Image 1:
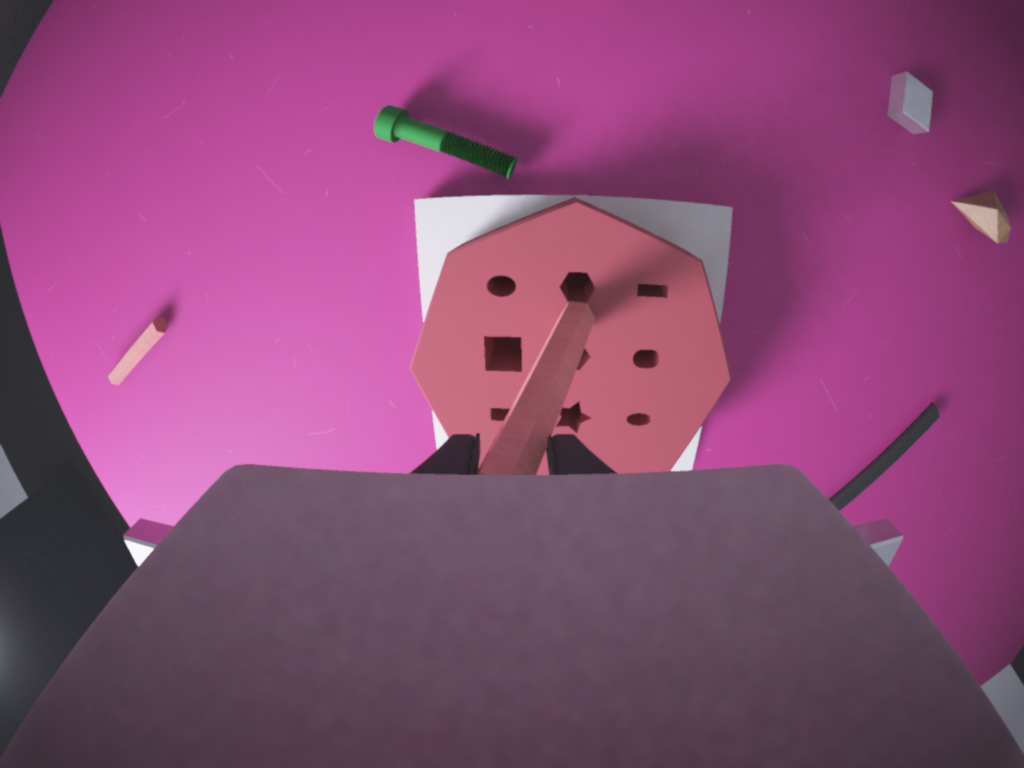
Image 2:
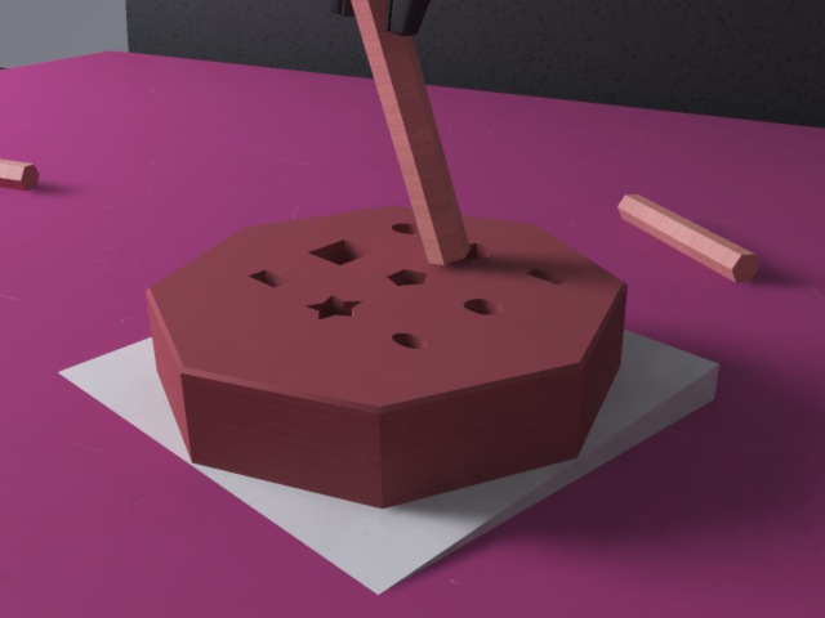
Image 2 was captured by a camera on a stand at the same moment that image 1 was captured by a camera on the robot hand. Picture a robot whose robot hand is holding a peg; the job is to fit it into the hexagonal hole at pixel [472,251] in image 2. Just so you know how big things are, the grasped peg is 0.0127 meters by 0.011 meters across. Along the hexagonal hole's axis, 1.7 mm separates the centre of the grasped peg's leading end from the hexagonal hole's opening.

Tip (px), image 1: (577, 316)
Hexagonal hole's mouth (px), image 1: (577, 287)
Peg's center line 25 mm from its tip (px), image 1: (562, 350)
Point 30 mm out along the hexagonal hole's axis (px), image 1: (580, 311)
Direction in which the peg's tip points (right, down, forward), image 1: [0.31, -0.55, 0.78]
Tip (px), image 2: (449, 255)
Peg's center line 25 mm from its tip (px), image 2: (426, 172)
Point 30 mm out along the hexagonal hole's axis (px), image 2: (473, 150)
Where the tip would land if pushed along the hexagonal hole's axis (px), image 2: (449, 261)
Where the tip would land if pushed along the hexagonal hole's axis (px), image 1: (577, 314)
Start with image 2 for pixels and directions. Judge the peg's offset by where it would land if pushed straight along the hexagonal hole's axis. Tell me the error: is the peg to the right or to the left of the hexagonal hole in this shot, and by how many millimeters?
To the left, 6.6 millimeters
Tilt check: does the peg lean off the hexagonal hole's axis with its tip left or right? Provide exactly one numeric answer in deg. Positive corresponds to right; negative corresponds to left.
+15.1
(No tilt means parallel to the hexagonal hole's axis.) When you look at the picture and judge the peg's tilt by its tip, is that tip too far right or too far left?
The tip is too far right.
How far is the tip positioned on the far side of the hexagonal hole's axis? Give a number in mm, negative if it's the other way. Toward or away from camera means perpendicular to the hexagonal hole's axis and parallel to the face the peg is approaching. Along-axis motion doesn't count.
-7.7
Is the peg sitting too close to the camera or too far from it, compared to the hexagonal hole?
Too close
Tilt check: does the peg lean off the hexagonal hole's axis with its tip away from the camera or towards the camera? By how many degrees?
1.4° towards
